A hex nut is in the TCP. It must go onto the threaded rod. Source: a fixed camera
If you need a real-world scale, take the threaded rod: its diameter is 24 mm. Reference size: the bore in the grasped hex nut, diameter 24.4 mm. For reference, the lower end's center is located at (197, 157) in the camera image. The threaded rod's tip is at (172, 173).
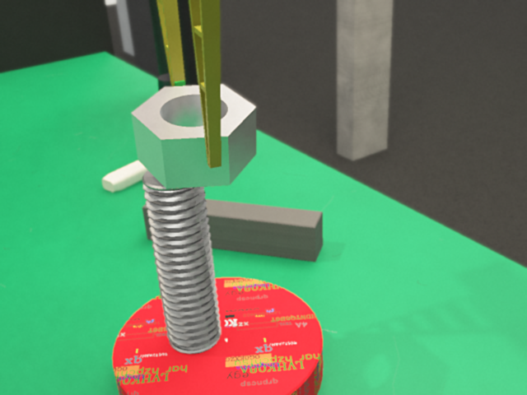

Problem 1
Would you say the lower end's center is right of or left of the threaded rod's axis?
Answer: right
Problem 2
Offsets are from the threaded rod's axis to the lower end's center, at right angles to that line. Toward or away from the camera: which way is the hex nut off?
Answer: Toward the camera
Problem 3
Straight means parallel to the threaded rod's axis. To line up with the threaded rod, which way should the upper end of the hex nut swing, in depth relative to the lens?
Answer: Away from the lens
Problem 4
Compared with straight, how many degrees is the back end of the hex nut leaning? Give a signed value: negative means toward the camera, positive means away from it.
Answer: -9°
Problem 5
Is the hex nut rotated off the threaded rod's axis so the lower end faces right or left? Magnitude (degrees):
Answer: 2° left
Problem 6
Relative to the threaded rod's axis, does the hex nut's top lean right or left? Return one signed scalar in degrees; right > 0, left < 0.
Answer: 2
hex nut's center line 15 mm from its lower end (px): (195, 123)
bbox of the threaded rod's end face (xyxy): [143, 161, 200, 186]
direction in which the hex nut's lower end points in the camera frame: [0.00, 0.80, 0.60]
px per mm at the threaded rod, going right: 2.6
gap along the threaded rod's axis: 6.1 mm
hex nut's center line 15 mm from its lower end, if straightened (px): (193, 120)
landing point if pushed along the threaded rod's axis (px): (199, 172)
